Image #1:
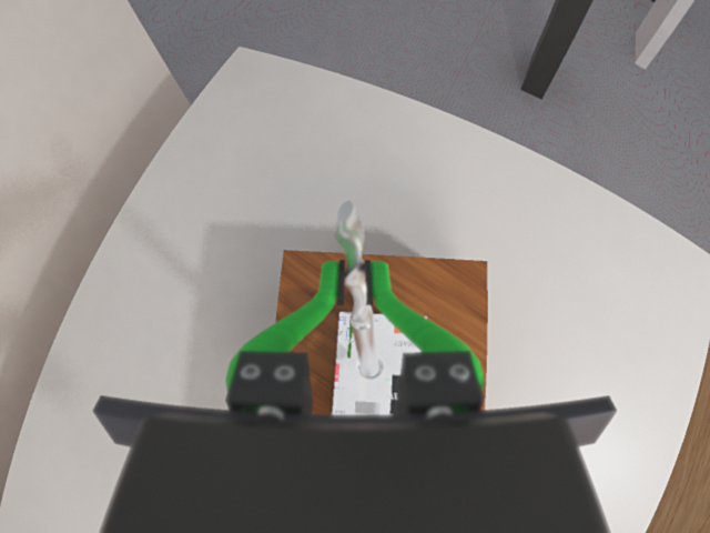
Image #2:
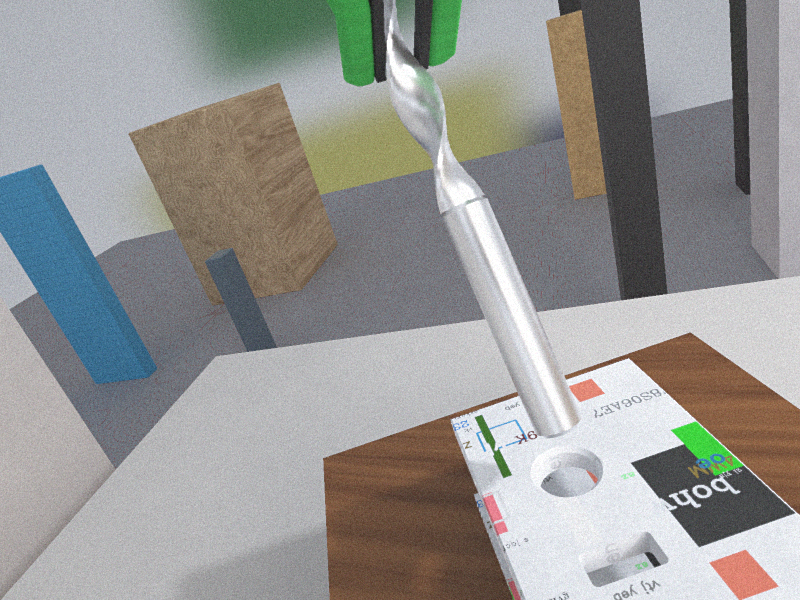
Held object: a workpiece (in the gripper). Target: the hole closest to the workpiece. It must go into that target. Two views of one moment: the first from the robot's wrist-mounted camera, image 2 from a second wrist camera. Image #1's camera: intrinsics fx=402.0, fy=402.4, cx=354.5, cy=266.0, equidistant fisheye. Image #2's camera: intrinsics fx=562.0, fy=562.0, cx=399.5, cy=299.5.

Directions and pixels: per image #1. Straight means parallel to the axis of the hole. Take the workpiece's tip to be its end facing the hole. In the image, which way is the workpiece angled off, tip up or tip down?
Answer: Tip down
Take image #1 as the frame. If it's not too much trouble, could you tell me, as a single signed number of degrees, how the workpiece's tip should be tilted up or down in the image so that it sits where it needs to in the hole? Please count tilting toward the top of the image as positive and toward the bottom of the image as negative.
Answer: +25°
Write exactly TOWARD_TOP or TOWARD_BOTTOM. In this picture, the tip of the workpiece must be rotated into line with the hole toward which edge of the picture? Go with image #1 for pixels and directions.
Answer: TOWARD_TOP
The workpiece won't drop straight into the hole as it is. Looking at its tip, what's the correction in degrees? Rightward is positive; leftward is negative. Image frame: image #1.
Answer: -3°
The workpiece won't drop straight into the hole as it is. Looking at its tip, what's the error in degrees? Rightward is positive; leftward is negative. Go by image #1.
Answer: +3°
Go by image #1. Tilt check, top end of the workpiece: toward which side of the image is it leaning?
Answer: Left
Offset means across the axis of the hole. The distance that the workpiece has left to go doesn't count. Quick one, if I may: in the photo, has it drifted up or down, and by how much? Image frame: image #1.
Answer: Down, 1.8 mm
